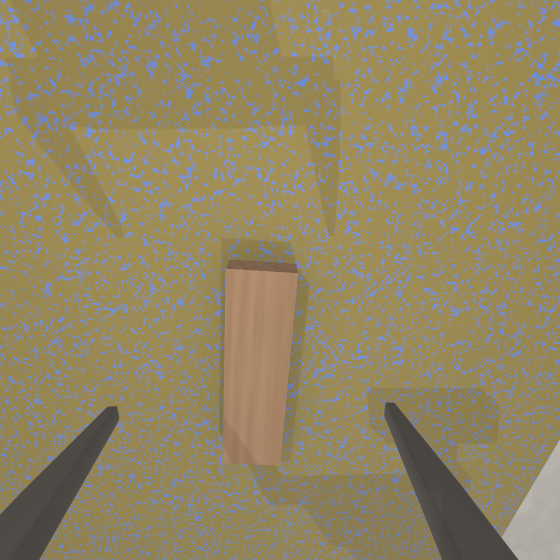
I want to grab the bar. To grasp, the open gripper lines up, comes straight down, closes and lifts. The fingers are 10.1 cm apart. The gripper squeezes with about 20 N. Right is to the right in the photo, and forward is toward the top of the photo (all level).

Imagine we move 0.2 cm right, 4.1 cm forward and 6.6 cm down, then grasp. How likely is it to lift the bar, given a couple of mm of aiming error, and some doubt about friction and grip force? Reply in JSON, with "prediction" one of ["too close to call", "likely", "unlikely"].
{"prediction": "too close to call"}

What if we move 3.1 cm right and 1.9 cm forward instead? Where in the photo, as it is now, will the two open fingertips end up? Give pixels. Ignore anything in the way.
(196, 369) and (475, 365)

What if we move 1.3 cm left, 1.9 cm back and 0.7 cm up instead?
(84, 466) and (351, 462)

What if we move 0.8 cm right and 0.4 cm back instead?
(142, 421) and (405, 417)
